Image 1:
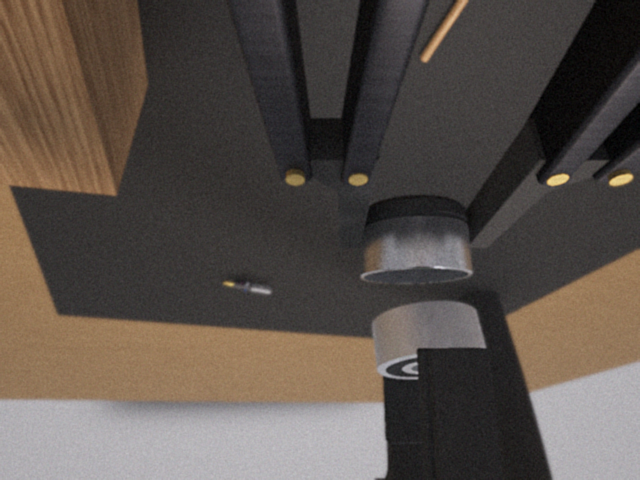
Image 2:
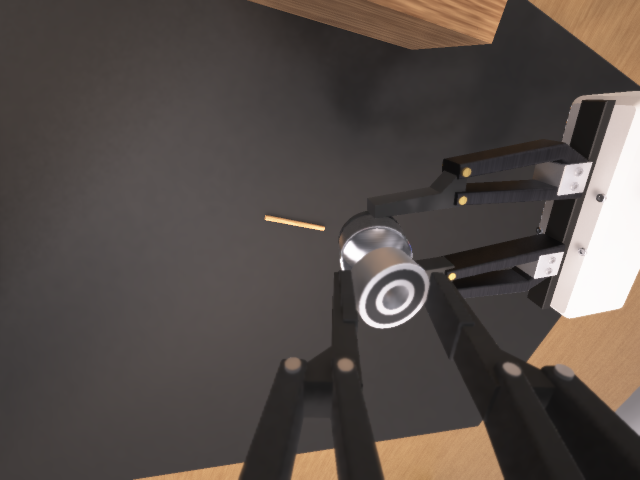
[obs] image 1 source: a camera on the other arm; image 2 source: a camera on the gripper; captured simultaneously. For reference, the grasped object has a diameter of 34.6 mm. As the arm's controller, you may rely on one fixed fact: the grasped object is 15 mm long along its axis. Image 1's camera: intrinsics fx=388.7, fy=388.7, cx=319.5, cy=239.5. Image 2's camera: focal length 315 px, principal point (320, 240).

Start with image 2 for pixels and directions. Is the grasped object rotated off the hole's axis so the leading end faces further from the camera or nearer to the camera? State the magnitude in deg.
6.8° nearer
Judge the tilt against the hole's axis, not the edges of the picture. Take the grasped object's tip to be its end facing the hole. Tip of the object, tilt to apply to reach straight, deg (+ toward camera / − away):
-6.8°
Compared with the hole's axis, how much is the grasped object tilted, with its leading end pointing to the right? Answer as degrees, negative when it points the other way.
-16.6
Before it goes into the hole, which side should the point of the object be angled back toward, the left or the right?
It should be angled back toward the right.
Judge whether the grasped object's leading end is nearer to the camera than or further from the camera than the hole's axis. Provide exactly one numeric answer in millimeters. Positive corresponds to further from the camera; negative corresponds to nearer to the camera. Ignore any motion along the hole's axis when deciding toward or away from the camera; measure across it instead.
2.0
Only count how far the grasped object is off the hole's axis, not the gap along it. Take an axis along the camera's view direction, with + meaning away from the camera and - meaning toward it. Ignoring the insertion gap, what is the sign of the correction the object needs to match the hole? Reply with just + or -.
-
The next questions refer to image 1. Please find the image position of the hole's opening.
(414, 276)
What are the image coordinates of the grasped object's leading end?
(423, 321)
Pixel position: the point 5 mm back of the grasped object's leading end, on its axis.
(425, 335)
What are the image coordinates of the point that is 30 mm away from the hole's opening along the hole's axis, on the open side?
(419, 367)
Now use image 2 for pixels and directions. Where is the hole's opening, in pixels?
(376, 259)
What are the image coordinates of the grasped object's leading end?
(379, 278)
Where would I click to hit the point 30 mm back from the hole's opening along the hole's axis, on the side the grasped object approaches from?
(386, 293)
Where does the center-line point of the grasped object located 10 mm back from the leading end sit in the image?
(389, 290)
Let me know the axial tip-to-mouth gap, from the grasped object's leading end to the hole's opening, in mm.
15.0
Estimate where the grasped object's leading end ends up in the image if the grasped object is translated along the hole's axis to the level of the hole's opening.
(375, 263)
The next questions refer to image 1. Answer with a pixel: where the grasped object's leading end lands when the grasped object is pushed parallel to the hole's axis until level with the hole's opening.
(420, 277)
